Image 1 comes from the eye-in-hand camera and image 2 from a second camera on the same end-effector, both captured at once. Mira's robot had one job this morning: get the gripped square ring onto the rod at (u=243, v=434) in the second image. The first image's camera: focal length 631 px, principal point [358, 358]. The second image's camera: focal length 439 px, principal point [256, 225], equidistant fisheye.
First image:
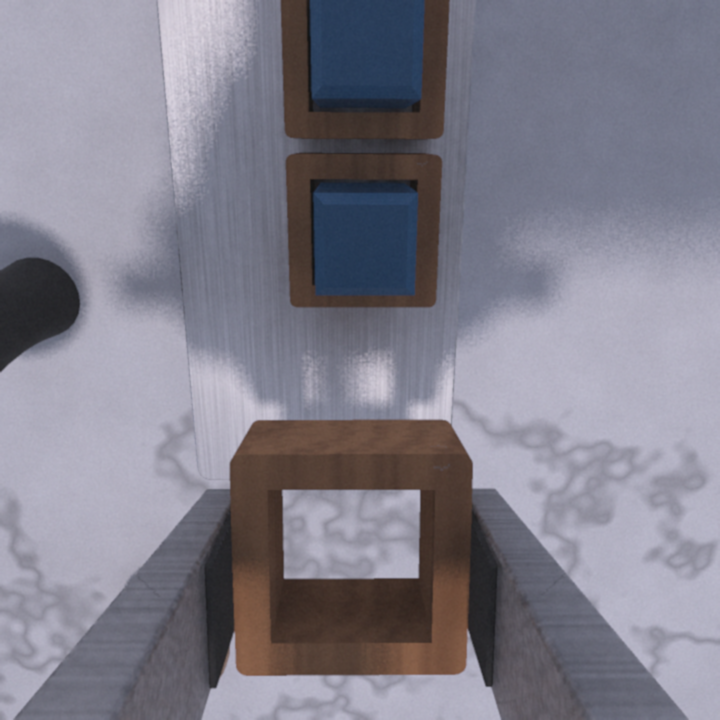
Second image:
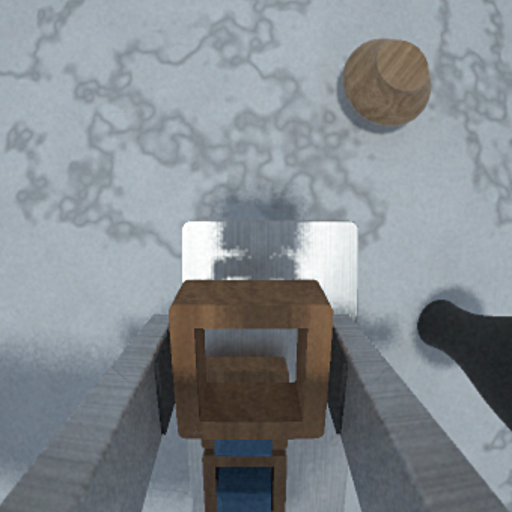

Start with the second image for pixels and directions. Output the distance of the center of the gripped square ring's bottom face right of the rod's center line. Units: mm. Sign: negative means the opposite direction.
1.3
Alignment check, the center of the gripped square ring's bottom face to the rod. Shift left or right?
Left
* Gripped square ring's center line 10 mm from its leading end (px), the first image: [351, 541]
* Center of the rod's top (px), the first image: [365, 247]
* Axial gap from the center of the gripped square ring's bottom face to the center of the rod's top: 29.0 mm
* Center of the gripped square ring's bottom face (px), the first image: [351, 514]
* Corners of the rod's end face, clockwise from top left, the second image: [218, 413], [266, 413], [266, 453], [220, 453]
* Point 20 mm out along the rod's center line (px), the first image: [368, 266]
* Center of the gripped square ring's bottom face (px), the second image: [250, 342]
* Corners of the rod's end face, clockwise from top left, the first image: [323, 204], [408, 204], [405, 287], [324, 287]
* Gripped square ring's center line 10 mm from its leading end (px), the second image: [251, 360]
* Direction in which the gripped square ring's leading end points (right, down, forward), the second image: [-0.01, -0.16, 0.99]
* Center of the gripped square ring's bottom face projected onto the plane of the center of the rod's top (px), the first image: [350, 438]
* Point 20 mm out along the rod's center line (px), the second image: [241, 463]
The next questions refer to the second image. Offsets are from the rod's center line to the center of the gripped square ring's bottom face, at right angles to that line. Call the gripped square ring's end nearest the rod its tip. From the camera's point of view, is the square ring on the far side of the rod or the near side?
The near side
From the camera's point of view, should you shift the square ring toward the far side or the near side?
The far side
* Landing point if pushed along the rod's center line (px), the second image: [251, 318]
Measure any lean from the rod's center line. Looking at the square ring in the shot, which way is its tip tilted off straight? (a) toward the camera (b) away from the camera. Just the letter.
a
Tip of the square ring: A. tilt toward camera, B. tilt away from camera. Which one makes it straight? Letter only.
B
